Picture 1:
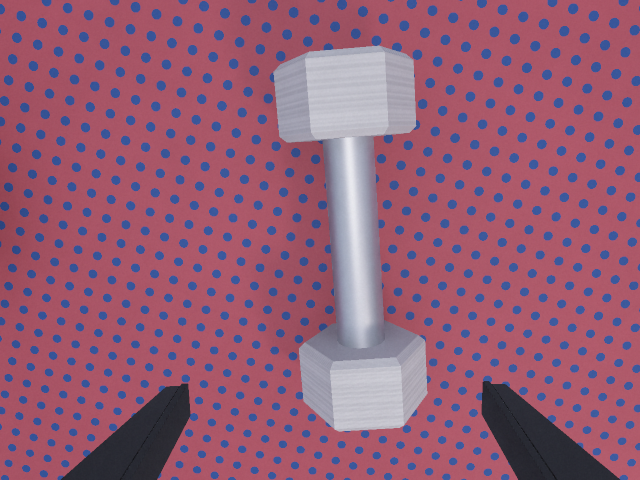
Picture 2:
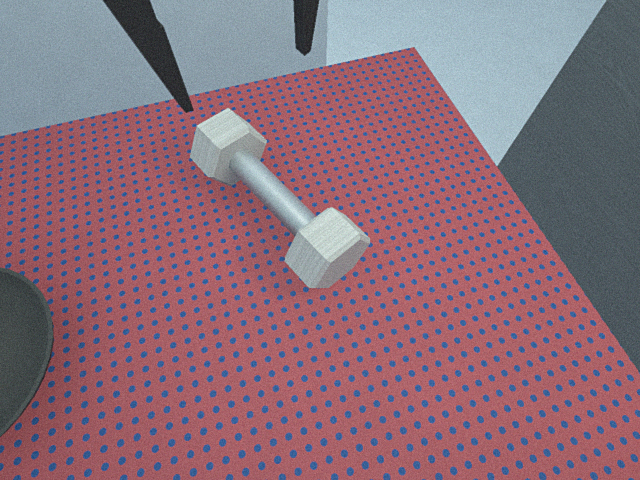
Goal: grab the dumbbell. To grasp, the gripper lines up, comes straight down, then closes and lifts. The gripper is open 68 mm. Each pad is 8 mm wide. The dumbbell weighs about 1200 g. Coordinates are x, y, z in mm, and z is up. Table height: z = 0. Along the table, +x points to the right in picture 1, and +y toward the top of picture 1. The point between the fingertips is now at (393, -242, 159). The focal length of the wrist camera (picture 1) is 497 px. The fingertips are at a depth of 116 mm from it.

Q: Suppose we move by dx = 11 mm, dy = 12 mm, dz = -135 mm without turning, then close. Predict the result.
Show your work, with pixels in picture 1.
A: Open fingertips: (286, 240) and (424, 239)
Their height above the table: 24 mm
Way in: clear.
The fingers overlap it by 16 mm from their tips.
Width at the pads: 24 mm
Once gripped, the pads press on it head-on.
Weight: about 1200 g
Center of mass: (354, 242), 0 mm horizontally from the middle of where it's gripped
The pads can hold that.
Answer: It's held firmly, and lifts cleanly.

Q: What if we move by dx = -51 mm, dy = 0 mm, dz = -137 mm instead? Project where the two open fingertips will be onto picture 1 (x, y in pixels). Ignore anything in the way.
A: (166, 262) and (299, 261)

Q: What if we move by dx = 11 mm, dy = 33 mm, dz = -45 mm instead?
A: (261, 228) and (482, 225)

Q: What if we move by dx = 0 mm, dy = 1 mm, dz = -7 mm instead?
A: (197, 380) and (473, 378)

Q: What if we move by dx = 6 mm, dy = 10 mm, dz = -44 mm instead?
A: (247, 301) and (462, 299)

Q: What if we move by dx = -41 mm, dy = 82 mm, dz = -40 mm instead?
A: (72, 62) and (310, 57)
